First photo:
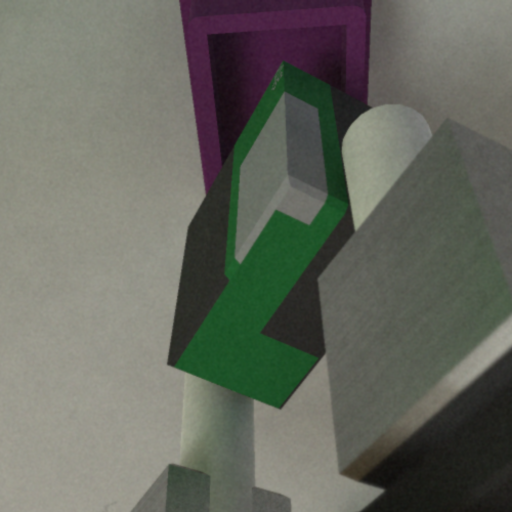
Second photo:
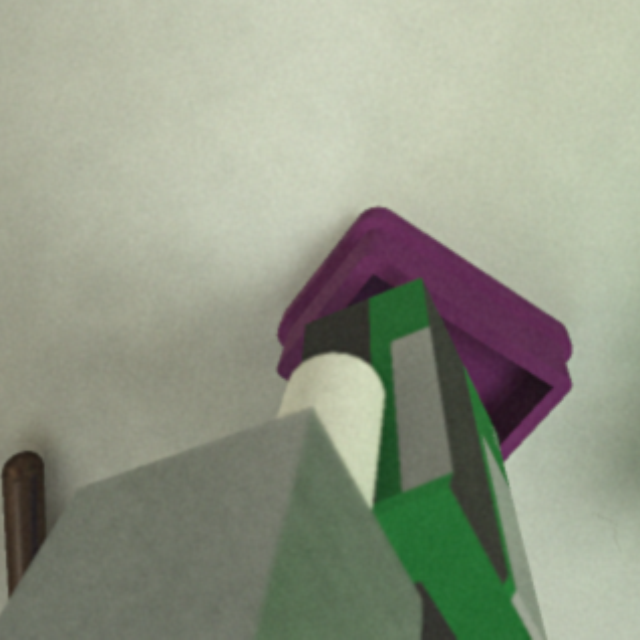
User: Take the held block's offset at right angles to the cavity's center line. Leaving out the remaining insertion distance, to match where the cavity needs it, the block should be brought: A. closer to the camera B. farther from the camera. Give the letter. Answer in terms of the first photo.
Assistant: A
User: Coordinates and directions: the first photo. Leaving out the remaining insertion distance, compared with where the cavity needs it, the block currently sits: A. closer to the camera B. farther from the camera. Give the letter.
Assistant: B
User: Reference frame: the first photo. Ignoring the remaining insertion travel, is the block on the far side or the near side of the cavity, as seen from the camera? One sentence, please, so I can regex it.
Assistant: It is on the far side.
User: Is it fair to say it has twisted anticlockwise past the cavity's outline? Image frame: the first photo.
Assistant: No
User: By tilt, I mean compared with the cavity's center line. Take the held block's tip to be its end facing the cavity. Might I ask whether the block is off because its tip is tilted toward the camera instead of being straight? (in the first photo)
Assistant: No
